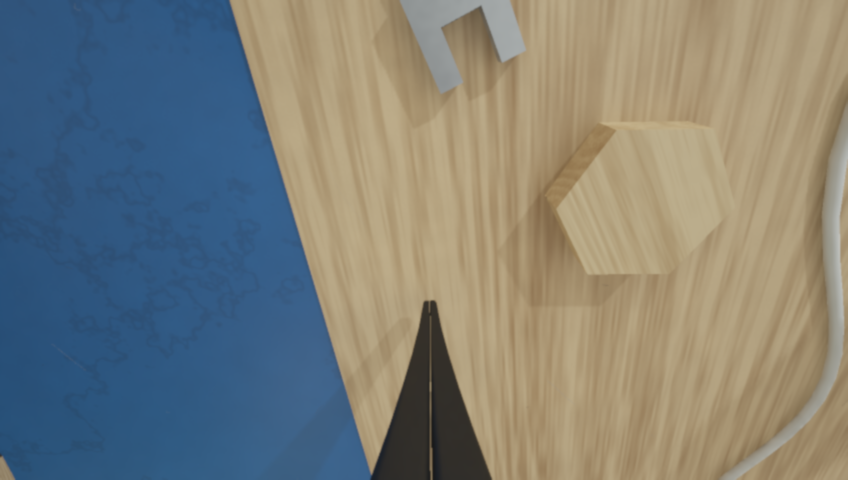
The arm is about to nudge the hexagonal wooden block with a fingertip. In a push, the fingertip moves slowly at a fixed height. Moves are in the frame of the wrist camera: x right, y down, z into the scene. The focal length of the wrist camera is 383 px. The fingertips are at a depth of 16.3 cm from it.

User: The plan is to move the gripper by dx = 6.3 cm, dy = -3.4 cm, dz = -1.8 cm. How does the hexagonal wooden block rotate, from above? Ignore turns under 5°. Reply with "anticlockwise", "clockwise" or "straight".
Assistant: straight
